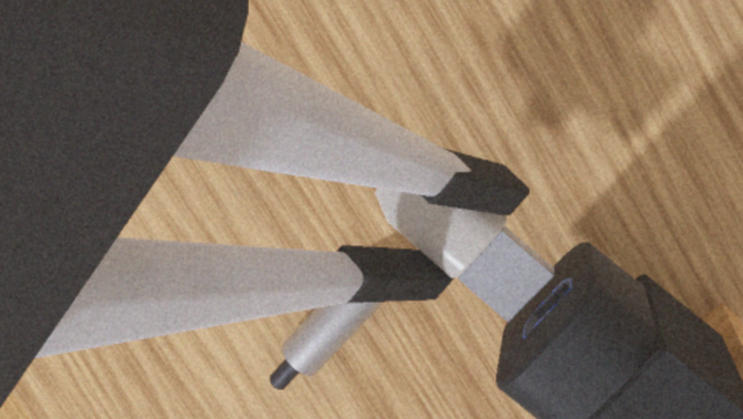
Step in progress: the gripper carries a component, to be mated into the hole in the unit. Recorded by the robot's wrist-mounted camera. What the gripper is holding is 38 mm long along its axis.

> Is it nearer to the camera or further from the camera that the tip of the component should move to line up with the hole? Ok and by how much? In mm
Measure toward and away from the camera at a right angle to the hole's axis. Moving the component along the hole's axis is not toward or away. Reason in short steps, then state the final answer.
Leading end at (532, 293), hole at (547, 305)
Gap along the axis ≈ 4.0 mm
Pushed straight in, it lands at (547, 305)
Its miss has a component of 0.0 px further from the camera
Scale that way ≈ 1.04 px/mm
Offset = 0.0 / 1.04 = 0.0 mm
Answer: 0.0 mm
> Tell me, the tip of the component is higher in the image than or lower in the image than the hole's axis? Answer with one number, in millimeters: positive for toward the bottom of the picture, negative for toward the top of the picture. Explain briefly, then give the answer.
Leading end at (532, 293), hole at (547, 305)
Gap along the axis ≈ 4.0 mm
Pushed straight in, it lands at (547, 305)
Its miss has a component of 0.0 px toward the top of the picture
Scale that way ≈ 4.83 px/mm
Offset = 0.0 / 4.83 = 0.0 mm
Answer: 0.0
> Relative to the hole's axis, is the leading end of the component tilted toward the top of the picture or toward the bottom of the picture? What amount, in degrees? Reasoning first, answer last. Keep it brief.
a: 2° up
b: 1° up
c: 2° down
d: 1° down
Leading end at (532, 293)
30 mm back along its center line: (423, 198)
If it were straight, that would be at (419, 202)
The difference has a component of 5.0 px toward the top of the picture
At about 4.8 px/mm, that's 5.0 / 4.8 = 1.0 mm
Its rear end leans asin(1.0 / 30) = 2° that way, so its leading end points toward the bottom of the picture
Answer: c
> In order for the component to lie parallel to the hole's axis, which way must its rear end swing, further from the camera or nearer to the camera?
Nearer
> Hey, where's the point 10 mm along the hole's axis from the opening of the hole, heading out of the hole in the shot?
(509, 275)
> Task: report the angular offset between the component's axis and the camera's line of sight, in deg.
81
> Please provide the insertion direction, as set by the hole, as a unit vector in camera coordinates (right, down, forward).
[0.78, 0.63, -0.02]
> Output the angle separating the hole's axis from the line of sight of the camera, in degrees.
78
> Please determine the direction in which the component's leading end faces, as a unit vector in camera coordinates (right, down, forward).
[0.75, 0.66, -0.05]
